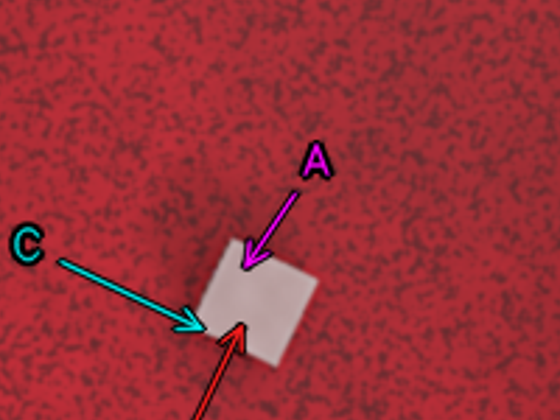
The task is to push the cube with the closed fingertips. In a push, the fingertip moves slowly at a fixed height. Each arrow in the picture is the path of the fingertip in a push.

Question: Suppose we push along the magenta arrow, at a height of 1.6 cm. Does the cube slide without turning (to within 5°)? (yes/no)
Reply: no
